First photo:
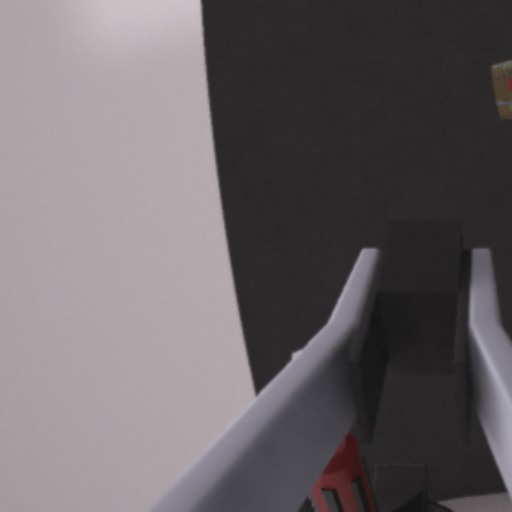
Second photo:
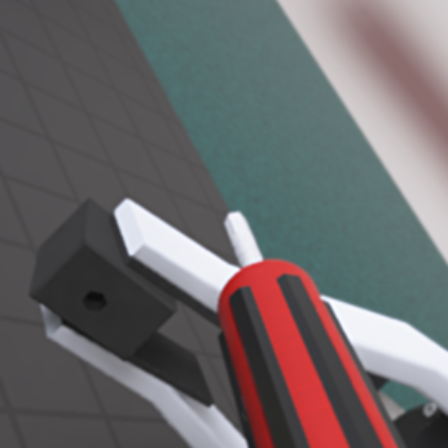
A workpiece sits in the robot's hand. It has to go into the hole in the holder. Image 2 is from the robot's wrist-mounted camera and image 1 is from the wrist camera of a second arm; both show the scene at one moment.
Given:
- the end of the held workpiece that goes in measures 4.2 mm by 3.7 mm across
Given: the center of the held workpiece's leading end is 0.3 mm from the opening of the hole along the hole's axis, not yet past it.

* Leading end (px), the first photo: [299, 355]
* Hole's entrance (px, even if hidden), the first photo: [435, 332]
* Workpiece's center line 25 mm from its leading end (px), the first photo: [318, 420]
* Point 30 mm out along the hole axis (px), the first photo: [443, 405]
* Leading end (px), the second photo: [234, 221]
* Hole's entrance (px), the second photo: [94, 301]
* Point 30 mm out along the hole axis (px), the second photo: [90, 373]
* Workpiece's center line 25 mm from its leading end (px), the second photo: [255, 272]
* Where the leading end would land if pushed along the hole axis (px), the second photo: [234, 220]
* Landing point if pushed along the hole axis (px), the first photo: [299, 354]
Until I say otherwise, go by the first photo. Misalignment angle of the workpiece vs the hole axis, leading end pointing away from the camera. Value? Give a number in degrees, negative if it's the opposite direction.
3
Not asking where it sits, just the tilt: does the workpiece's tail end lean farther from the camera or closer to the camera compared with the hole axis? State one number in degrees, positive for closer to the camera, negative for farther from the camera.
3
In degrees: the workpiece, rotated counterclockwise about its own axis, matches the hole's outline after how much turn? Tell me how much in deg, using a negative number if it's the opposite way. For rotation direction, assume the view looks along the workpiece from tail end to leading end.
-22
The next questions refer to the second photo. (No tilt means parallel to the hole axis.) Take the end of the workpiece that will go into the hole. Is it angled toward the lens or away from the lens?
Toward the lens
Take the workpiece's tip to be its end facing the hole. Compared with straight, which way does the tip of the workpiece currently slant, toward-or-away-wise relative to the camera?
Toward the camera
